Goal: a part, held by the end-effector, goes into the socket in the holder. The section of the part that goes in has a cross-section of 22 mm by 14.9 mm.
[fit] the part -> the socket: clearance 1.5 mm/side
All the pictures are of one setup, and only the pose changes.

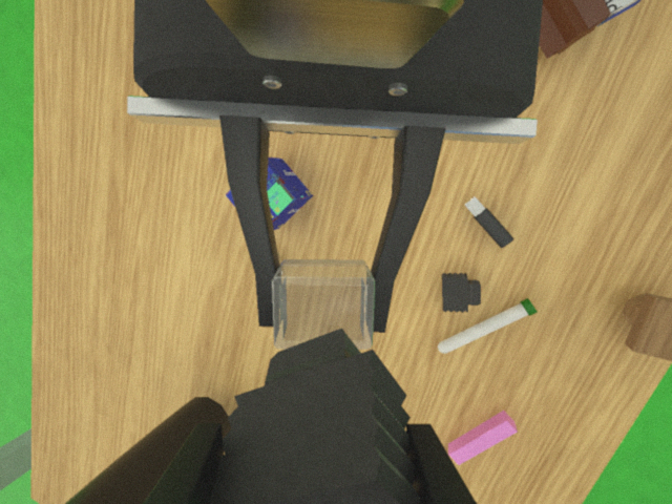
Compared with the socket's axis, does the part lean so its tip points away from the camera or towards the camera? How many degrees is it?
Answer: 22° towards

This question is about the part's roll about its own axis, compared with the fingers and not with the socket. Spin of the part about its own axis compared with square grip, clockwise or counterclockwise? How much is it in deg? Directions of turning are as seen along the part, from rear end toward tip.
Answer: 31° counterclockwise

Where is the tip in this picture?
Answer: (321, 355)

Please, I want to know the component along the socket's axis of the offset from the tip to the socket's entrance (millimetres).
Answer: 15.3

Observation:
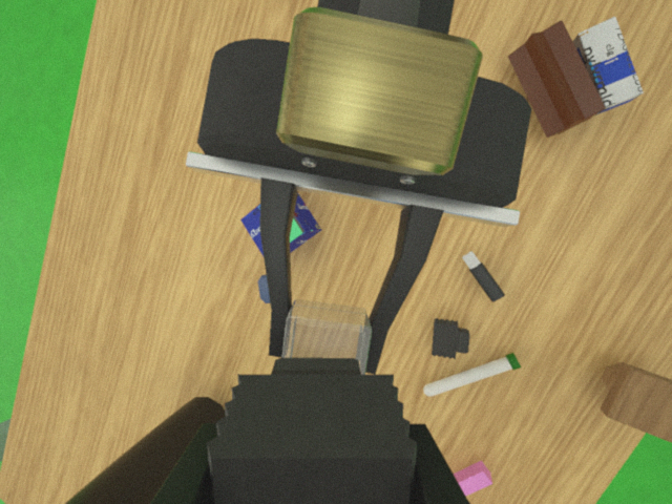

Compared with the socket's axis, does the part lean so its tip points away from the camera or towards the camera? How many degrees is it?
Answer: 4° towards

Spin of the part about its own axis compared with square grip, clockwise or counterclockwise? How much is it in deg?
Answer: 0°

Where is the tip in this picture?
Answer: (317, 379)

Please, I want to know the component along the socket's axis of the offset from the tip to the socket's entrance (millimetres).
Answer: 28.5

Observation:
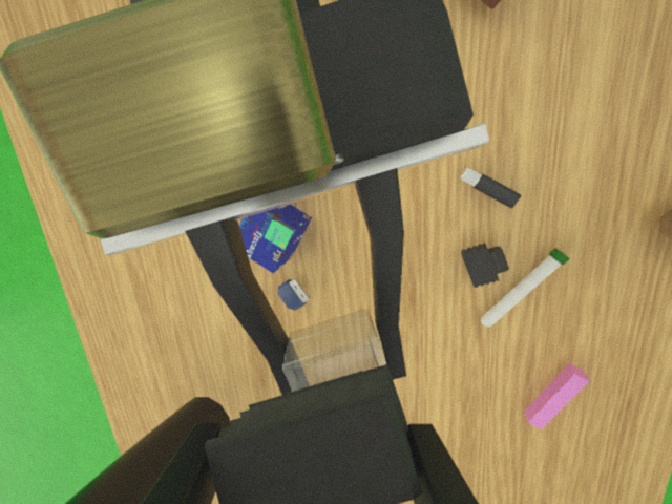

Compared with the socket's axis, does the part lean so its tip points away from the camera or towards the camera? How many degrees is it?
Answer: 20° away

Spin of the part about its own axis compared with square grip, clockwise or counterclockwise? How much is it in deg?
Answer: 18° counterclockwise

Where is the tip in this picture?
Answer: (334, 405)

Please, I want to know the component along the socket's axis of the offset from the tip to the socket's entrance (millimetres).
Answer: 11.4

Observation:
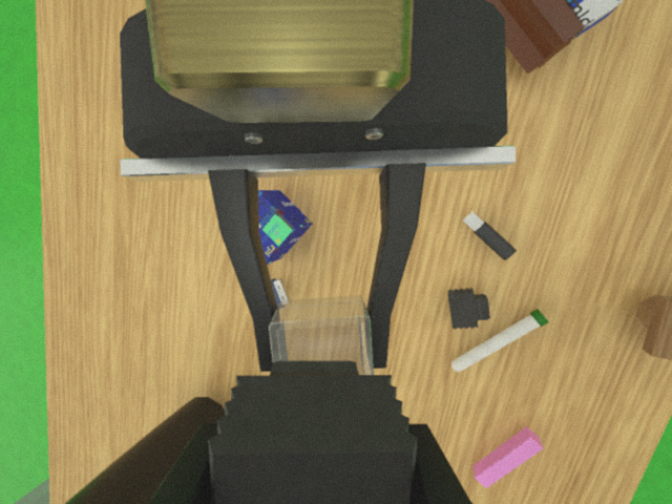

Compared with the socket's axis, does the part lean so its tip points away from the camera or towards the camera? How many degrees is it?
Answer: 1° towards

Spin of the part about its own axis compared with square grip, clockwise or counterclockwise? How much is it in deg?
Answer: 1° clockwise

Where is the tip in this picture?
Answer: (314, 382)

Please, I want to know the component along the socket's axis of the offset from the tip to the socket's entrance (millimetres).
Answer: 10.6

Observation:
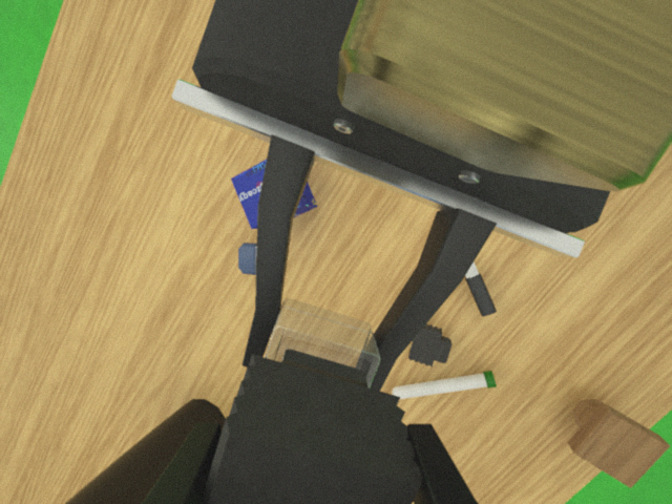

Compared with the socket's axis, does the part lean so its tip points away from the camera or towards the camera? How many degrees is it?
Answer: 0°

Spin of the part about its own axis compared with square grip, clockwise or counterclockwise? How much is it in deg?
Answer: 18° clockwise

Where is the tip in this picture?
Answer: (317, 379)

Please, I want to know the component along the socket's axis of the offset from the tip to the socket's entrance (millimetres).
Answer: 1.0

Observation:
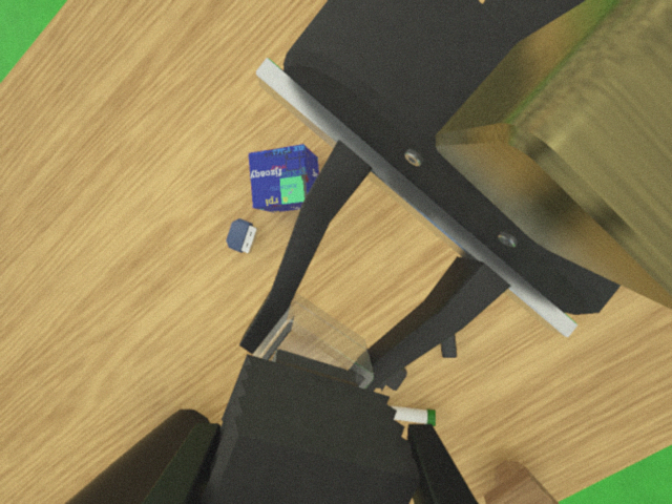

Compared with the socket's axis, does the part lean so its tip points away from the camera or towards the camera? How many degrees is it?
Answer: 1° away

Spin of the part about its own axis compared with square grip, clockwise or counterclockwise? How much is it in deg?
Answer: 22° clockwise

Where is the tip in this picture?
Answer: (305, 379)

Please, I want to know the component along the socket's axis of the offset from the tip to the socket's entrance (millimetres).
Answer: 3.8

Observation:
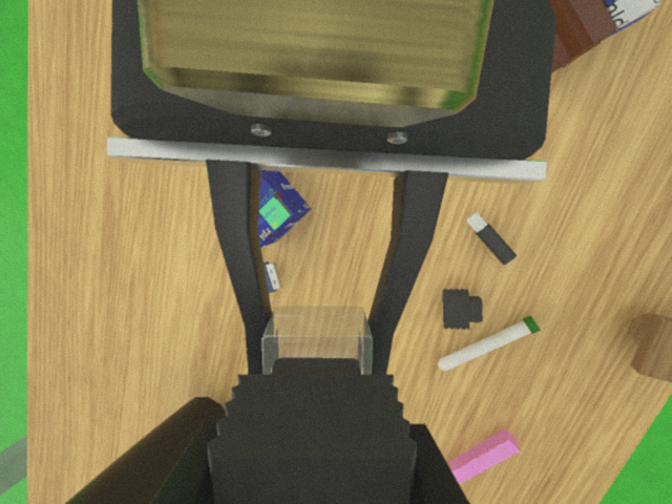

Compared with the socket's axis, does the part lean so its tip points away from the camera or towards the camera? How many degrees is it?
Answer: 0°

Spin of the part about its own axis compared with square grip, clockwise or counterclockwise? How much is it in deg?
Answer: 0°

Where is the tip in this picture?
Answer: (317, 379)

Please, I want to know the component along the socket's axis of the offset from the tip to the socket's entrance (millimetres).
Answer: 2.4

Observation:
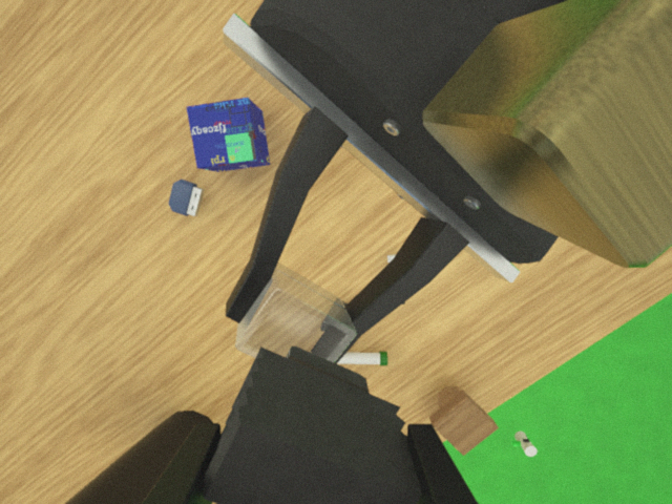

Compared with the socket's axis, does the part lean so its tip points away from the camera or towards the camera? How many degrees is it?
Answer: 9° away

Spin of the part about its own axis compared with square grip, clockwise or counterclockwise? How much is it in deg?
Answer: 26° clockwise

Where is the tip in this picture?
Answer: (317, 379)

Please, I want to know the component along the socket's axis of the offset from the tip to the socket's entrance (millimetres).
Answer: 13.8
